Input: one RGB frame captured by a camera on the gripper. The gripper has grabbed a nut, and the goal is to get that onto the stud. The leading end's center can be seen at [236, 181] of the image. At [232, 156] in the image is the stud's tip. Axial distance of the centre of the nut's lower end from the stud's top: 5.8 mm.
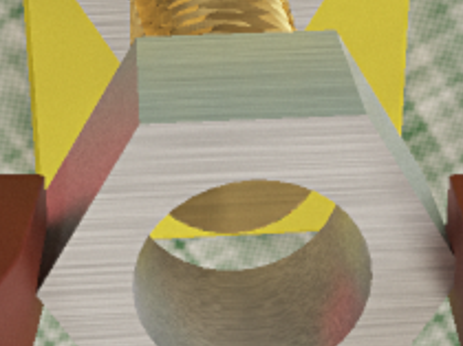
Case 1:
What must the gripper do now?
It's lined up and straight, so slide it straight on.
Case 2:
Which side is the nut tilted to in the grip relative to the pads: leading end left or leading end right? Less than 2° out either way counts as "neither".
left
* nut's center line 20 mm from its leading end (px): [252, 281]
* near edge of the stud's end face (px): [219, 77]
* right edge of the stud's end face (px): [321, 141]
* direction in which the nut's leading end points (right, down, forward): [-0.09, -0.42, 0.90]
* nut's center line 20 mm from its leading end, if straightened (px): [252, 281]
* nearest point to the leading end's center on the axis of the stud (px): [236, 180]
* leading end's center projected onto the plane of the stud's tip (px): [232, 156]
